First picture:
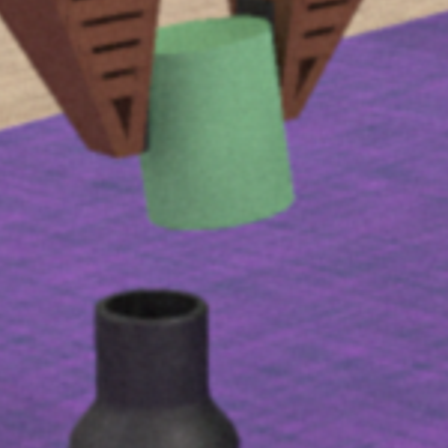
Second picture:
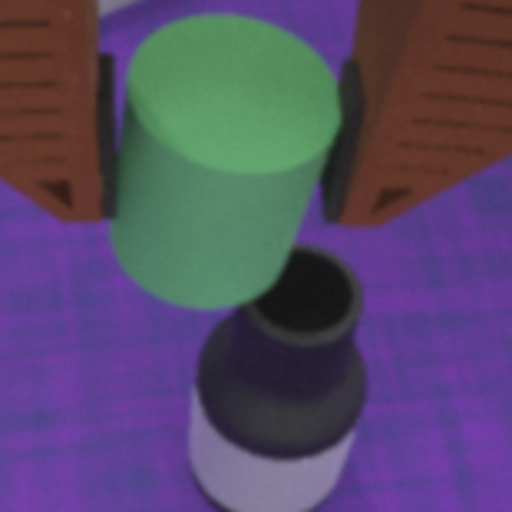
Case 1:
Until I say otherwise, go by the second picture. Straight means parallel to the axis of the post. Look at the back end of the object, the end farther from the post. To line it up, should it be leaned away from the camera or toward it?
Away
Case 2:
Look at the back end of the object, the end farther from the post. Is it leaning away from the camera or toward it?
Toward it
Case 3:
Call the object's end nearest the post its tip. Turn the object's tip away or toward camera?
toward
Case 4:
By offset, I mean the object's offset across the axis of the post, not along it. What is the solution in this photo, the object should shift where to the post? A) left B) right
B
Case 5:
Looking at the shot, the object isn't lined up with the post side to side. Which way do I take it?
Right
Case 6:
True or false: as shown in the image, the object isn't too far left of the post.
False
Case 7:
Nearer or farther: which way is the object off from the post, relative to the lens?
Nearer
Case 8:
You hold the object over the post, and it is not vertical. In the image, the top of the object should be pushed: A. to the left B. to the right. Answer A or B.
A
